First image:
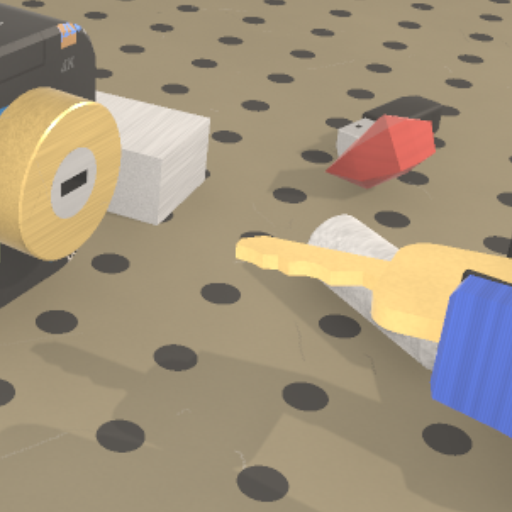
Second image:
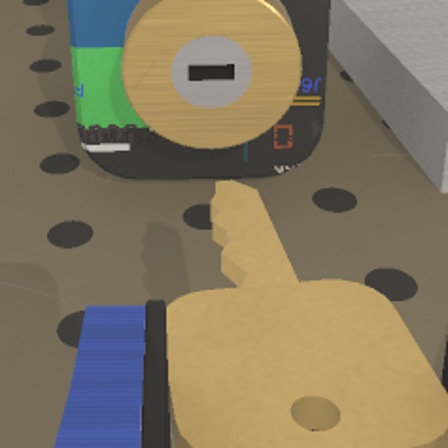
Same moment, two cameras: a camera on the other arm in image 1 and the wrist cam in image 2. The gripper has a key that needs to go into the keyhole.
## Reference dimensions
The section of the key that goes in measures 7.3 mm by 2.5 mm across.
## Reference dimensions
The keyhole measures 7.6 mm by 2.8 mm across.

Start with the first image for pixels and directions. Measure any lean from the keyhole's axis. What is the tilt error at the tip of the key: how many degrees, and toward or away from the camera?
3° toward the camera

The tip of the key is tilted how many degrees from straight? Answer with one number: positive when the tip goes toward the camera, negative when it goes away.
+3°

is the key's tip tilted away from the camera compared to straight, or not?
no

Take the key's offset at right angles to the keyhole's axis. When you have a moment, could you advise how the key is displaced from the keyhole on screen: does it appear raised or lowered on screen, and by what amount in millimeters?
Lowered, 0.6 mm

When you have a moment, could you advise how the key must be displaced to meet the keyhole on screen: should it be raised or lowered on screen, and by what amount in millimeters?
Raised, 0.6 mm

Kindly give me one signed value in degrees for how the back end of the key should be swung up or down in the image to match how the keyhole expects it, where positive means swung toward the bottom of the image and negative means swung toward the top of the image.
+8°

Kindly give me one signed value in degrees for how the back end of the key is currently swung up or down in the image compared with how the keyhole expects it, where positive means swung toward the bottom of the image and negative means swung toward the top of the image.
-8°

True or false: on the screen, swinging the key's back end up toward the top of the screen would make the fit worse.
True
